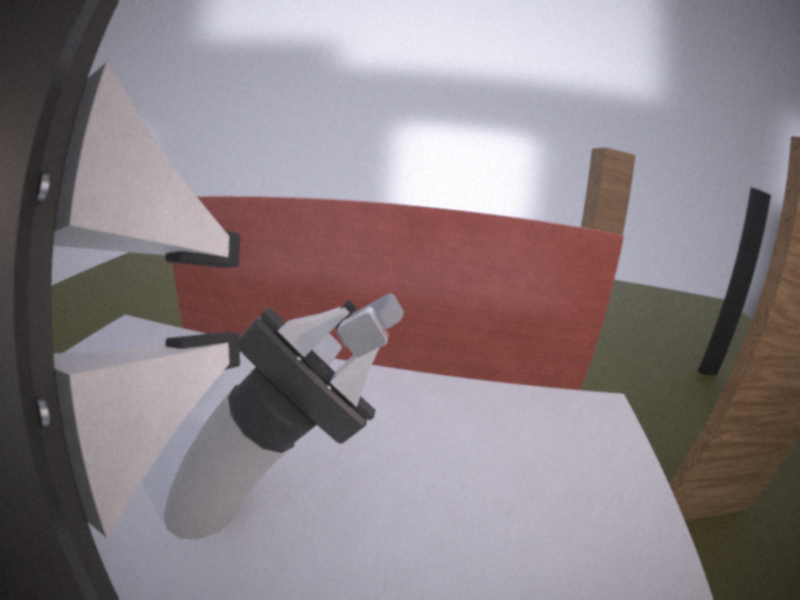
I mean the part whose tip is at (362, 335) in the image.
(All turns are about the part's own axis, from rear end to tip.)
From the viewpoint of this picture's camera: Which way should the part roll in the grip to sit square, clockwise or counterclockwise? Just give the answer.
counterclockwise

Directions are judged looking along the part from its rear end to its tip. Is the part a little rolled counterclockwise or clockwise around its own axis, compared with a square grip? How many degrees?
counterclockwise, 14°

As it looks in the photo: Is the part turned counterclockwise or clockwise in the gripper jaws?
clockwise
